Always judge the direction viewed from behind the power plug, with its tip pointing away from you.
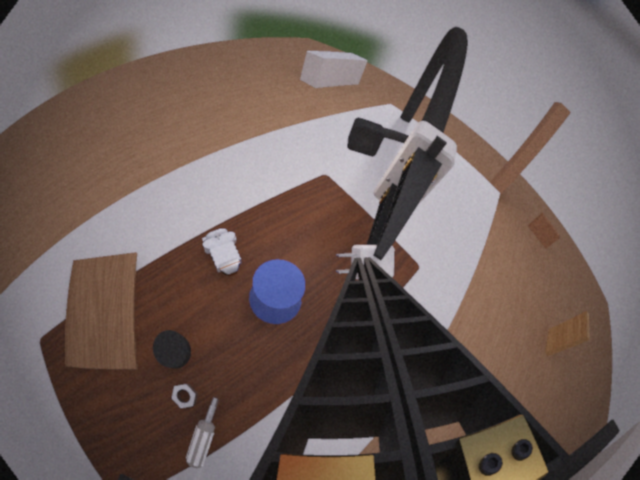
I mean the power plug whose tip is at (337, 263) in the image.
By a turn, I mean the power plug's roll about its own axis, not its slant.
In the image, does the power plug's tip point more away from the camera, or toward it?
toward
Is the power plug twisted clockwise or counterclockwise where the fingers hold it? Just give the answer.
counterclockwise
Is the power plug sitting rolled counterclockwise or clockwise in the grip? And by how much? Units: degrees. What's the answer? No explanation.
counterclockwise, 29.9°
